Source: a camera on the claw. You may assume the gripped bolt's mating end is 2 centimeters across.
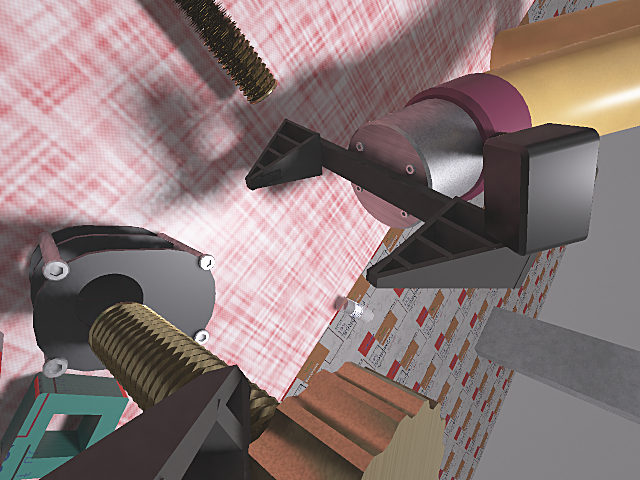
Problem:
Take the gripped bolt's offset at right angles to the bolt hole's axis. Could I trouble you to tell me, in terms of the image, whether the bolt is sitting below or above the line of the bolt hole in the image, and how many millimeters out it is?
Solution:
Below, 5.5 mm
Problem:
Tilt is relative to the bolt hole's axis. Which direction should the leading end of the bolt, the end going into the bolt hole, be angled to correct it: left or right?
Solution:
right
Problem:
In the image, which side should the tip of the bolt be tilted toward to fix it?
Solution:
Right
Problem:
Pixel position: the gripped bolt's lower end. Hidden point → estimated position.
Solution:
(122, 329)
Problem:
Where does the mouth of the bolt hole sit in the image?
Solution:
(111, 302)
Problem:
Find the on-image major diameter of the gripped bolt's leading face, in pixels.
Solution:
65
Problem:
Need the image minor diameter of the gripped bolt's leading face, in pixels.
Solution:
47
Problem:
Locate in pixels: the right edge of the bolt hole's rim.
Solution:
(143, 294)
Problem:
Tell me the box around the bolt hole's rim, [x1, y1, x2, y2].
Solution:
[75, 273, 143, 330]
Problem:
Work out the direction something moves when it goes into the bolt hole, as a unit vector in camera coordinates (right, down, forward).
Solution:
[-0.66, -0.18, 0.73]
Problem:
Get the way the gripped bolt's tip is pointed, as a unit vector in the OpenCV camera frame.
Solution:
[-0.76, -0.18, 0.63]
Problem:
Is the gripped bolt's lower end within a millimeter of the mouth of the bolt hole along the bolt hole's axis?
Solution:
no
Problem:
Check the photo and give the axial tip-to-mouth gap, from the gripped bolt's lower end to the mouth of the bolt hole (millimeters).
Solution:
12.2
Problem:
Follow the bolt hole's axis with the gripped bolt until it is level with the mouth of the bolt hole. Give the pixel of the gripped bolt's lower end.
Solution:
(114, 316)
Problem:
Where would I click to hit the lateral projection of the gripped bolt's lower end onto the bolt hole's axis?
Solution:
(118, 314)
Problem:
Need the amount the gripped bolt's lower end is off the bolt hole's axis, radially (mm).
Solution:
5.5
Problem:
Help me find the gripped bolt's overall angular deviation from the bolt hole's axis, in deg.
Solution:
8
